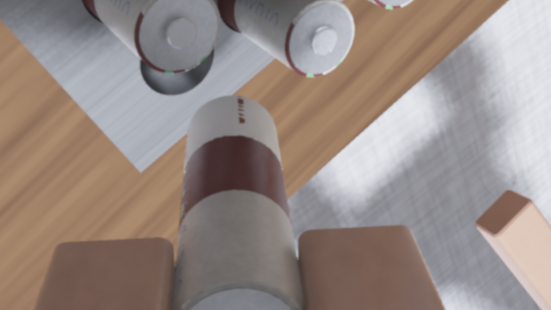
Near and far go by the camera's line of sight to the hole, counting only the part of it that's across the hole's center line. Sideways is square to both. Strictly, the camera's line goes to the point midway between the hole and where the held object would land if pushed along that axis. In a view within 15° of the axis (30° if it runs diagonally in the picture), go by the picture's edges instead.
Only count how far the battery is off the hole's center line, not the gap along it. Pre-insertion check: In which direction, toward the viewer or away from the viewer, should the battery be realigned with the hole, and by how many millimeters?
Away from the viewer, 1.6 mm
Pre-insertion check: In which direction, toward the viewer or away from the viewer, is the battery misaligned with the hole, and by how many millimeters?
Toward the viewer, 1.6 mm
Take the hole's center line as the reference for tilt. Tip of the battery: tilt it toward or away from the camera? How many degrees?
Toward, 21°
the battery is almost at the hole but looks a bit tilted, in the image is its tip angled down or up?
its tip is angled up.
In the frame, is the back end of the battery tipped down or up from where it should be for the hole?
down
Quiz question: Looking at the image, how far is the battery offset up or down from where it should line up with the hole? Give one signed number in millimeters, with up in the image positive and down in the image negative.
-3.5 mm
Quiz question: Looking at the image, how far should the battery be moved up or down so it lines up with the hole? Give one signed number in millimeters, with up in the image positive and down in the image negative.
+3.5 mm
